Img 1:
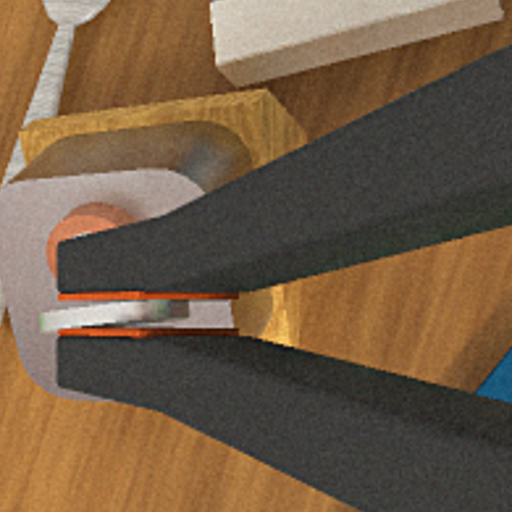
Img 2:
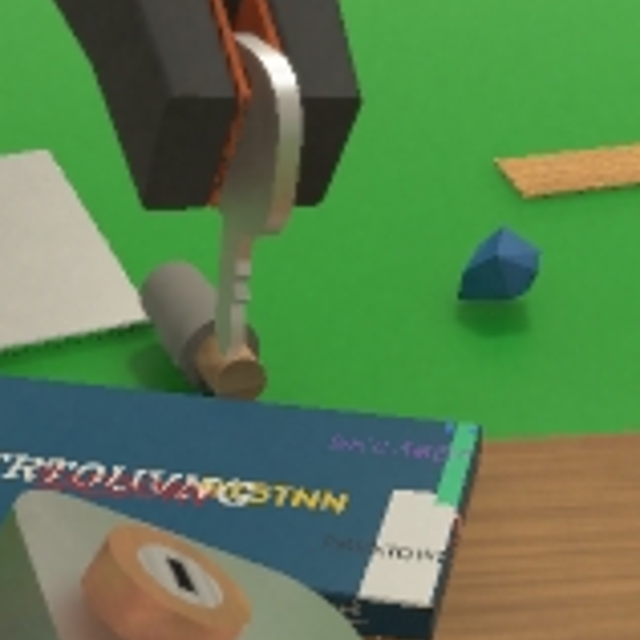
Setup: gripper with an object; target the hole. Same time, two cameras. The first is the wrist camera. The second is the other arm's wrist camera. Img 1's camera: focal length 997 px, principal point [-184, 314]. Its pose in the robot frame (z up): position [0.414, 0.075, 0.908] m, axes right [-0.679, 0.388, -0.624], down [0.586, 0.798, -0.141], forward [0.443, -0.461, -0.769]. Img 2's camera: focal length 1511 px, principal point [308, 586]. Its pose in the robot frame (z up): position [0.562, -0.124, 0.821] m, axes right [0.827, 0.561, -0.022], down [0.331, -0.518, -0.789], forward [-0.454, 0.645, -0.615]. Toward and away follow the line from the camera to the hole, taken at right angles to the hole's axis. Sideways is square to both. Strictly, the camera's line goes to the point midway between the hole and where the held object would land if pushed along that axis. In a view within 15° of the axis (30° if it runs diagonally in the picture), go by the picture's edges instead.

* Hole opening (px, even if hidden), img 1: [90, 258]
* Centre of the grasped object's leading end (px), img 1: [176, 316]
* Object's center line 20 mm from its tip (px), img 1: [136, 316]
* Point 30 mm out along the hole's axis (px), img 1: [34, 324]
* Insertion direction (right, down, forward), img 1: [0.56, -0.47, 0.69]
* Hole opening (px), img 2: [181, 575]
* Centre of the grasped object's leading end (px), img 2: [228, 354]
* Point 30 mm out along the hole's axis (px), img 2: [309, 379]
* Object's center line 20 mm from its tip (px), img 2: [241, 211]
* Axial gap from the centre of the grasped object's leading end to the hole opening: 21.2 mm
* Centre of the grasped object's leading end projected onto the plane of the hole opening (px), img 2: [149, 480]
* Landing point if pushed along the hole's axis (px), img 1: [209, 266]
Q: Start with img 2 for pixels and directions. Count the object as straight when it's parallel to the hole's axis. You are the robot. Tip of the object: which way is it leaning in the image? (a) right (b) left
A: a
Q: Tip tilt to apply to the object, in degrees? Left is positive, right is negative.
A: +23.6°
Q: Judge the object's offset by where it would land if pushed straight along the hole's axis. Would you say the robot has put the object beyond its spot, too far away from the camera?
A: Yes
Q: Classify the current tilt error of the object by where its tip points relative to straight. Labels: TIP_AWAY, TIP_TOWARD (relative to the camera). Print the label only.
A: TIP_AWAY
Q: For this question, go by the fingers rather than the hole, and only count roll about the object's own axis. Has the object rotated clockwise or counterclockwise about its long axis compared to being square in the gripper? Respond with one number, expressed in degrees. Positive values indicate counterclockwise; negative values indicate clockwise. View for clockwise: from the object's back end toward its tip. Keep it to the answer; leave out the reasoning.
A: 6.7
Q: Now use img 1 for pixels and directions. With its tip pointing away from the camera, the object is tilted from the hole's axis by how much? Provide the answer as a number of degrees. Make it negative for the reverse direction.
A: 21.4
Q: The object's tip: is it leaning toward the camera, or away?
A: away
